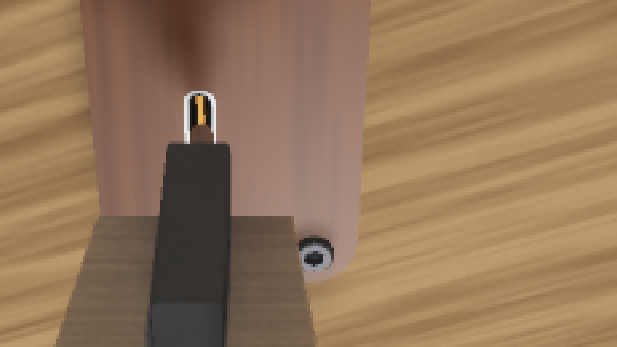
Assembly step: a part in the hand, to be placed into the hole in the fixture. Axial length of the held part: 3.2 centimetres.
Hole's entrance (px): (200, 123)
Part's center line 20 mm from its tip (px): (194, 271)
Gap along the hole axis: 0.0070 m
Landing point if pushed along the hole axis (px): (205, 117)
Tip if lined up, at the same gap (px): (197, 158)
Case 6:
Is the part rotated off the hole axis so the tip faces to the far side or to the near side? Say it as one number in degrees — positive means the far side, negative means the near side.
-0.7
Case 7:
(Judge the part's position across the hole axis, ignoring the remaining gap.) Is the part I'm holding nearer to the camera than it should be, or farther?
It's nearer than it should be.
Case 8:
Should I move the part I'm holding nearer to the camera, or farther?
I should move it farther.
